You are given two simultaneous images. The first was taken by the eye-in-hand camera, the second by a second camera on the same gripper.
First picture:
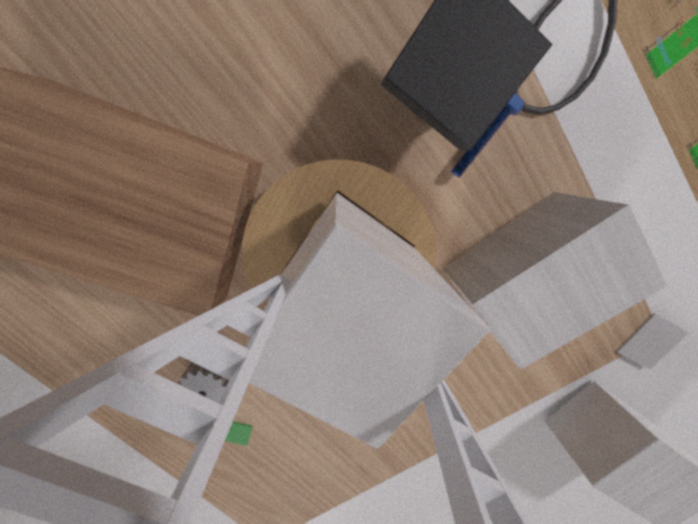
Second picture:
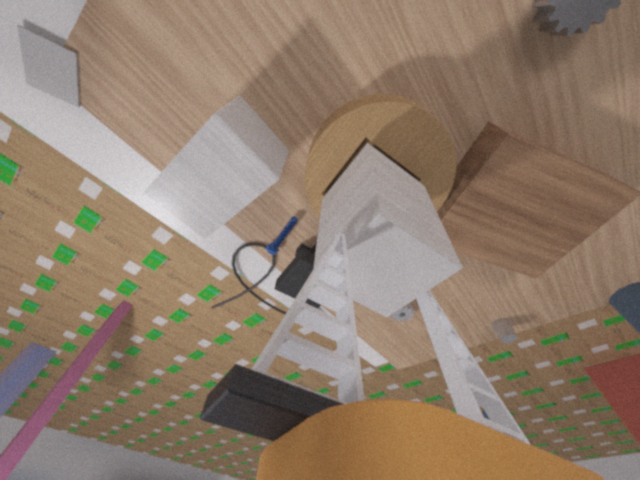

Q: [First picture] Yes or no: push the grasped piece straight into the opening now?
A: Yes. It's lined up and straight, so push it straight in.
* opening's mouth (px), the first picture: x=349, y=256
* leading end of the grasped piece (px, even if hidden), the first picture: x=349, y=261
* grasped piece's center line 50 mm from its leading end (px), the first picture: x=353, y=297
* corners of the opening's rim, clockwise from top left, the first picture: x=337, y=189, x=415, y=245, x=359, y=313, x=285, y=266
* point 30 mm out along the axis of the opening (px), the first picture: x=350, y=274
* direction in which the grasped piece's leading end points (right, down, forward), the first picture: [-0.04, -0.31, 0.95]
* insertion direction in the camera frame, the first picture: [0.00, -0.33, 0.94]
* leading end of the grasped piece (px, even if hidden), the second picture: x=371, y=192
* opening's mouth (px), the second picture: x=369, y=187
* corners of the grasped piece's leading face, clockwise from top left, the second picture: x=367, y=143, x=422, y=185, x=374, y=230, x=323, y=198
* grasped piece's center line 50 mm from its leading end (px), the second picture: x=377, y=230
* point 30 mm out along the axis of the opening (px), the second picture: x=374, y=205
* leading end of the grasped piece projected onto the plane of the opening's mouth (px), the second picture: x=370, y=186
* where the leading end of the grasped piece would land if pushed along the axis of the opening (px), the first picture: x=349, y=256
